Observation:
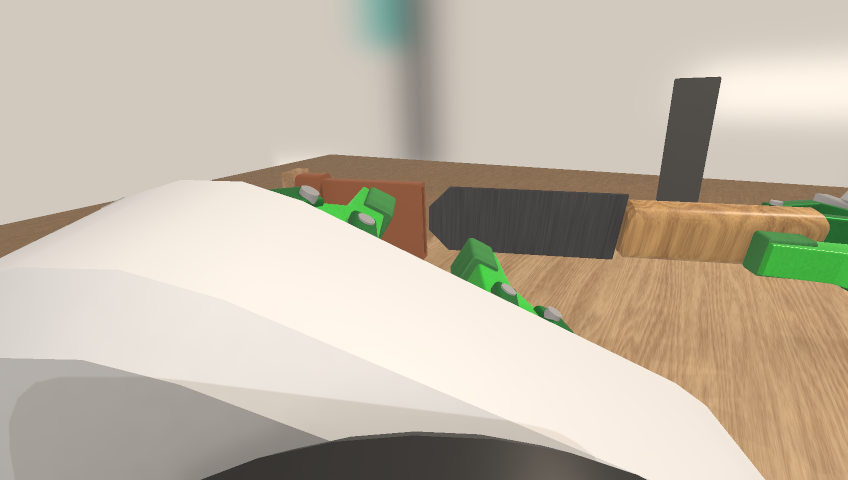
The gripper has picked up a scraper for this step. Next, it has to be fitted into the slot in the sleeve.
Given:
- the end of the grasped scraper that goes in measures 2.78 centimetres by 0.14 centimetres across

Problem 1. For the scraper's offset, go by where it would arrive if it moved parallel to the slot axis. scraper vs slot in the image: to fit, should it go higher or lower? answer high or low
low
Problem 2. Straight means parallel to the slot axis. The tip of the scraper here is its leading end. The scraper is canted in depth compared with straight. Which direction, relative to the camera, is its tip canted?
Toward the camera
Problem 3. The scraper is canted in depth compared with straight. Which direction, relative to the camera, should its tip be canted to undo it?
Away from the camera
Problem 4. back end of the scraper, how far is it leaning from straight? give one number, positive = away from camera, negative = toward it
+13°
